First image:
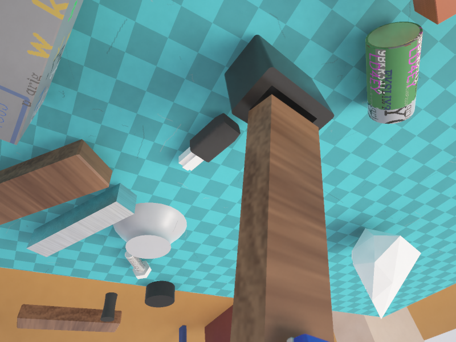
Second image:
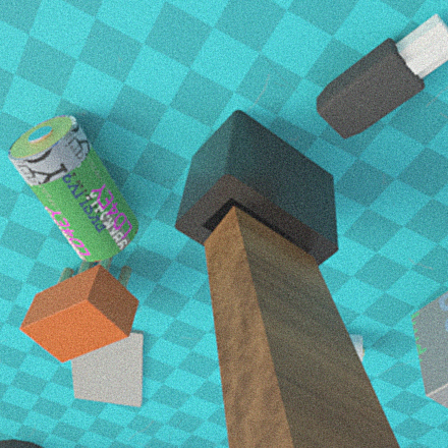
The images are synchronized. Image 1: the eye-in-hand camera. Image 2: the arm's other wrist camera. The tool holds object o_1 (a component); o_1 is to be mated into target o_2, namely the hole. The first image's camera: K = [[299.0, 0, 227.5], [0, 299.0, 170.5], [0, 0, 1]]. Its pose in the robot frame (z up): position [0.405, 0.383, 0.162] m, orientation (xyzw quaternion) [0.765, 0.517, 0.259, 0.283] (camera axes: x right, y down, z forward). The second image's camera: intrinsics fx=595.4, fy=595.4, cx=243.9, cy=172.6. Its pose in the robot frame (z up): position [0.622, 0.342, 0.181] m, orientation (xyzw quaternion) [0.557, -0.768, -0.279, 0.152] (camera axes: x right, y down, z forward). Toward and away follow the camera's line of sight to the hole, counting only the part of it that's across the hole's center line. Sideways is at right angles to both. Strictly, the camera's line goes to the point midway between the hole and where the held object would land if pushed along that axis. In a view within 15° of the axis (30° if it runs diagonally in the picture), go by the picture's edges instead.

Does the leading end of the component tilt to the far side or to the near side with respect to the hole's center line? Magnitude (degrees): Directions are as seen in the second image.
Far side, 15°
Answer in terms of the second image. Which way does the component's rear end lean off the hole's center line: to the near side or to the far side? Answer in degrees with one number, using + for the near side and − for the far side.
15
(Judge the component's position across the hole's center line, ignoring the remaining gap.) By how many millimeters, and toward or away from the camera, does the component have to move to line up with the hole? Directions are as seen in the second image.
0.8 mm toward the camera.
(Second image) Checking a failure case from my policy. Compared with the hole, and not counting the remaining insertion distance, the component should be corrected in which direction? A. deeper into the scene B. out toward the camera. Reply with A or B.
B
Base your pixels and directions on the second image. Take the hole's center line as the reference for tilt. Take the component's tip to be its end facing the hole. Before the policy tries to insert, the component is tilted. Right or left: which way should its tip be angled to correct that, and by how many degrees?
Right, 10 degrees
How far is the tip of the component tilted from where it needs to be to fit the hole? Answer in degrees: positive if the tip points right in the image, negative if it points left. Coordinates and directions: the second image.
-10°
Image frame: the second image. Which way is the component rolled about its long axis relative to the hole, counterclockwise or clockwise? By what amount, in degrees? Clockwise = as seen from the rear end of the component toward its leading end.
0°
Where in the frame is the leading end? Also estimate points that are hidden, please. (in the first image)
(284, 117)
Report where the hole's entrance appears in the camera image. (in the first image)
(284, 114)
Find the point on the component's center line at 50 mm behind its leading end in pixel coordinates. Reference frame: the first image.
(284, 211)
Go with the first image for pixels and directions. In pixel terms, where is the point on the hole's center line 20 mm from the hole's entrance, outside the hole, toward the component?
(294, 138)
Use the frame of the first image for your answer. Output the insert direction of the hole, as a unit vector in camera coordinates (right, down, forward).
[-0.10, -0.70, 0.71]
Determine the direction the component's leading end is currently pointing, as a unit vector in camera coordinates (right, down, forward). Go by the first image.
[0.10, -0.86, 0.51]
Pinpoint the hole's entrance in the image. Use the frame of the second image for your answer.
(256, 237)
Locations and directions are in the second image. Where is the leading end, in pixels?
(259, 248)
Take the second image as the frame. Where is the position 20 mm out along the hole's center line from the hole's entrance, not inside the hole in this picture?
(252, 283)
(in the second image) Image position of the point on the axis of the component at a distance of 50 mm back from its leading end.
(289, 349)
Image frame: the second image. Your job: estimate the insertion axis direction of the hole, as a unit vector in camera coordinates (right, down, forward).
[0.08, -0.60, 0.80]
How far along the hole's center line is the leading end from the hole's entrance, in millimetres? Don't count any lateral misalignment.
4.1 mm
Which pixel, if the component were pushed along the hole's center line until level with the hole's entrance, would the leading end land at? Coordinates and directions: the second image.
(260, 239)
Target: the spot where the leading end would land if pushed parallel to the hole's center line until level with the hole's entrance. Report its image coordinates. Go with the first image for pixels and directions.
(282, 112)
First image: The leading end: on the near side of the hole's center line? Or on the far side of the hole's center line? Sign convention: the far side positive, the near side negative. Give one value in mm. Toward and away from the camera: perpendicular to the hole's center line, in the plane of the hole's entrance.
-1.3
